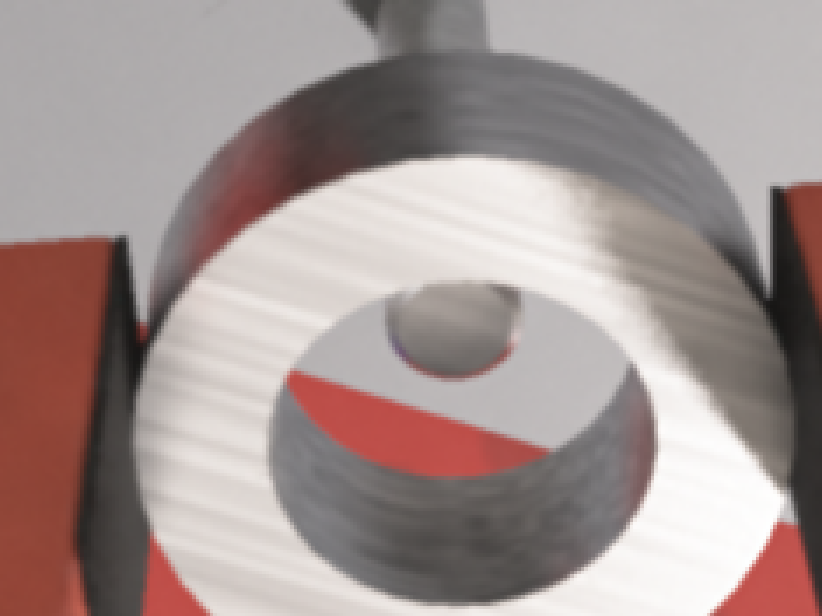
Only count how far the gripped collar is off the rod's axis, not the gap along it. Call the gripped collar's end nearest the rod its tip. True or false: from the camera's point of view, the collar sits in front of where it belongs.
True
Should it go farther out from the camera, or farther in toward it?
Farther out from the camera, 1 mm.
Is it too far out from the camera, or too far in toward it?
Too far in toward the camera, 1 mm.
